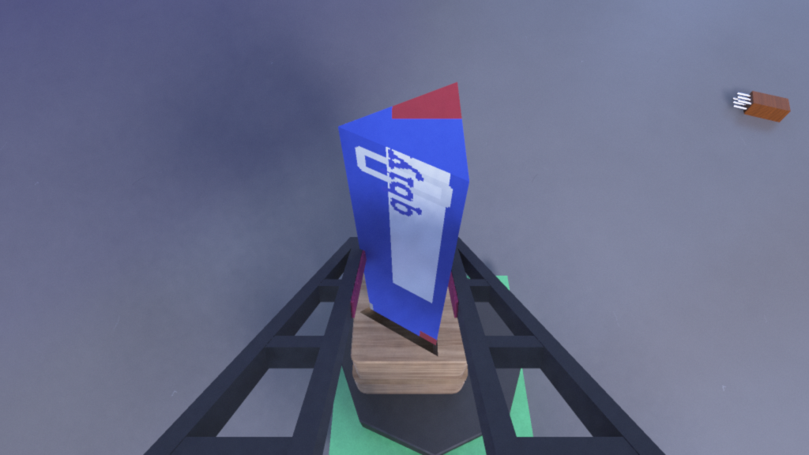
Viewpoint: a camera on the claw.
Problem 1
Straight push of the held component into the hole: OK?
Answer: Yes. It's lined up and straight, so guide it straight in.
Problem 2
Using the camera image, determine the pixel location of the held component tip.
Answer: x=412, y=308
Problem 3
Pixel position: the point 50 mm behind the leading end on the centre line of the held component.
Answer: x=416, y=235
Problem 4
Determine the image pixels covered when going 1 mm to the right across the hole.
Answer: 2.6
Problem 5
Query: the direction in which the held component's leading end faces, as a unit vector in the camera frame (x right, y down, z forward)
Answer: [0.00, 0.56, 0.83]
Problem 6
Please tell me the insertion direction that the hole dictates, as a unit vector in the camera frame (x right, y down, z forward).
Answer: [0.00, 0.56, 0.83]
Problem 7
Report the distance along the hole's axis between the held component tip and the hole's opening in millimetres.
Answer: 4.6 mm
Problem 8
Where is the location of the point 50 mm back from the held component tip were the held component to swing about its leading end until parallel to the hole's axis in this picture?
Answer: x=416, y=235
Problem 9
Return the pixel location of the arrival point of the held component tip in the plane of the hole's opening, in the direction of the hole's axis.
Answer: x=412, y=313
